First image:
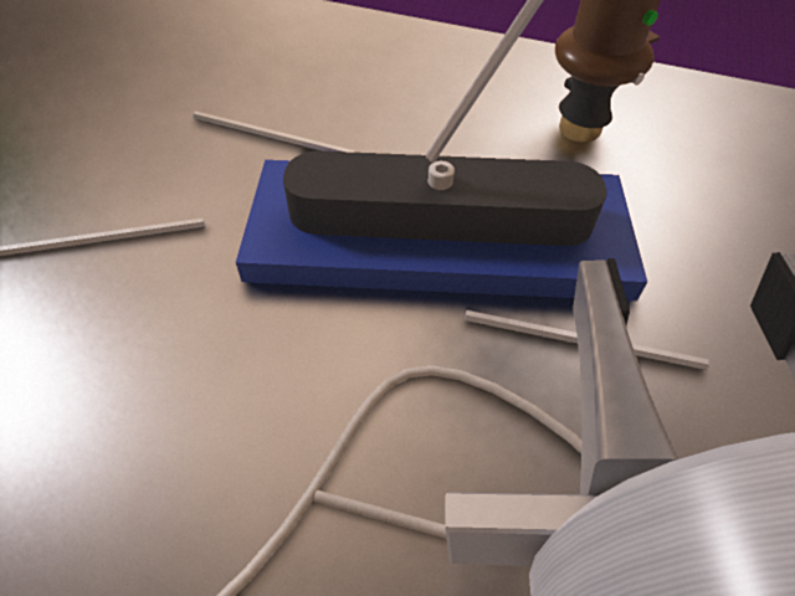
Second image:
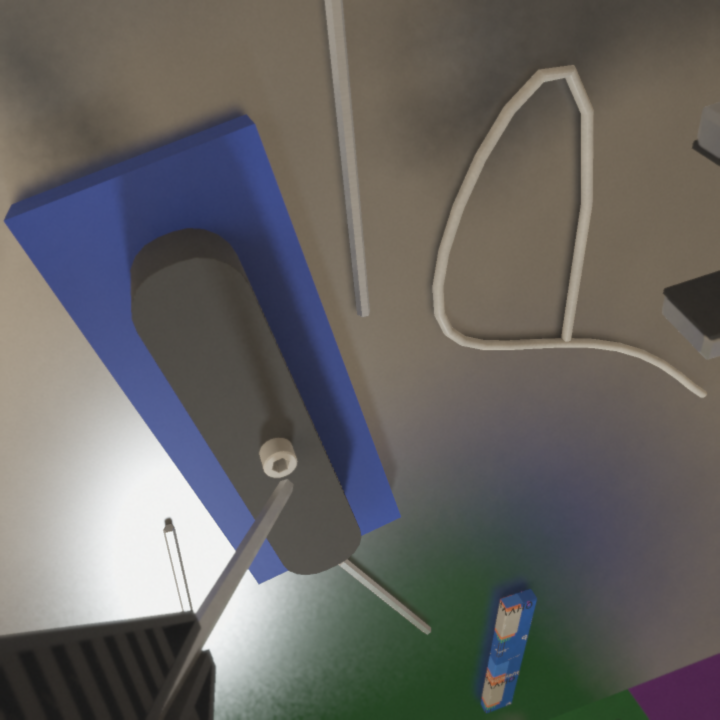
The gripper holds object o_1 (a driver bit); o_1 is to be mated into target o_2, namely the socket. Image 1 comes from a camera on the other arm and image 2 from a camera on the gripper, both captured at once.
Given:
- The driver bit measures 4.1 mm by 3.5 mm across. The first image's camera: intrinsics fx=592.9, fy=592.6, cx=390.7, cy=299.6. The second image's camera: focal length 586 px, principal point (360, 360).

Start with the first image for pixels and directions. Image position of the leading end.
(429, 159)
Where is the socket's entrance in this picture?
(441, 168)
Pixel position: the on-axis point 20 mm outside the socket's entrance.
(446, 119)
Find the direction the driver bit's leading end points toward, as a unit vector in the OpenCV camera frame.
[-0.51, 0.69, 0.51]
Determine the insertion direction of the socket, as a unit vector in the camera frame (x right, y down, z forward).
[-0.01, 0.61, 0.79]
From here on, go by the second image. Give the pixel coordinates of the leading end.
(286, 486)
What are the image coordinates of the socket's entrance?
(280, 465)
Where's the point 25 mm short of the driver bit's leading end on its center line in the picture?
(259, 530)
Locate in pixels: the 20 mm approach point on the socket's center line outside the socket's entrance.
(299, 523)
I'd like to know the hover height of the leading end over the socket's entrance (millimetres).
3.2 mm
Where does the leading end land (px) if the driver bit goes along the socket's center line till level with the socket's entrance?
(283, 477)
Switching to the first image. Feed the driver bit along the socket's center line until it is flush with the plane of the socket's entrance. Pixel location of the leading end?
(429, 166)
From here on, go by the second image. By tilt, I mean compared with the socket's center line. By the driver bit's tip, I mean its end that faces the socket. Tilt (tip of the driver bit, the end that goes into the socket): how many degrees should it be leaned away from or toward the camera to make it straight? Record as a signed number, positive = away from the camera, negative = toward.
-29°
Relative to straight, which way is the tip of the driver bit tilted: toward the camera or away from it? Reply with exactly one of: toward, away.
away
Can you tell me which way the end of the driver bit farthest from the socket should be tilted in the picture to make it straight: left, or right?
Right
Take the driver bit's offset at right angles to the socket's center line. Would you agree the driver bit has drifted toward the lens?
No
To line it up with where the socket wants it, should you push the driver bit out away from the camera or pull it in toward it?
Pull in
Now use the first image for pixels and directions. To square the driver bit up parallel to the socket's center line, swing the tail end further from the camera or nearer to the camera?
Nearer
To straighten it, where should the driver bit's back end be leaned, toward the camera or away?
It should be leaned toward the camera.
